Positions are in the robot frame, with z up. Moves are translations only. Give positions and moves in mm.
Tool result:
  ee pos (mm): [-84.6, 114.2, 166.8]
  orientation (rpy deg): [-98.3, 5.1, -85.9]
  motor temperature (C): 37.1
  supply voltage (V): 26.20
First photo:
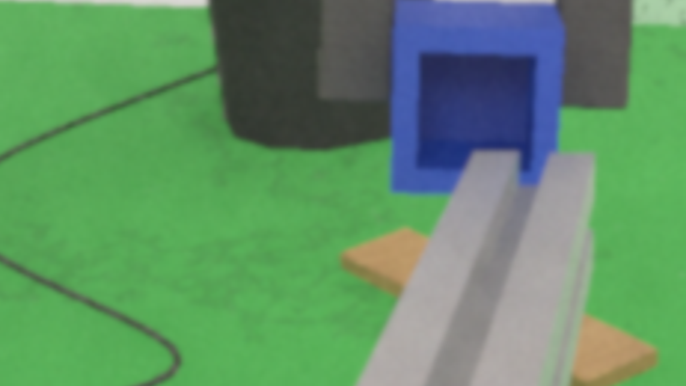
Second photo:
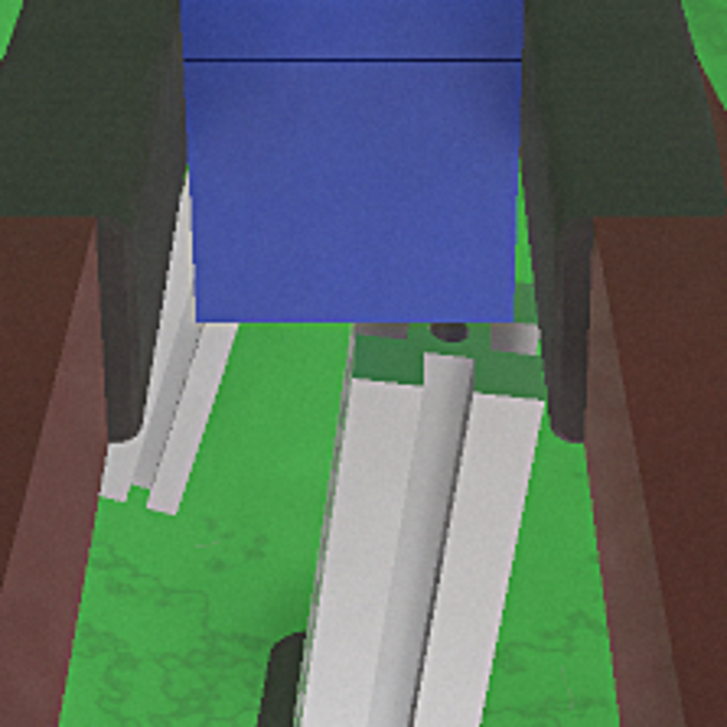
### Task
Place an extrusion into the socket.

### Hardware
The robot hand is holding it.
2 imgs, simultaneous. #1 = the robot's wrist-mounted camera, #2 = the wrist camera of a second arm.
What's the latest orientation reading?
[-98.3, 5.1, -85.9]
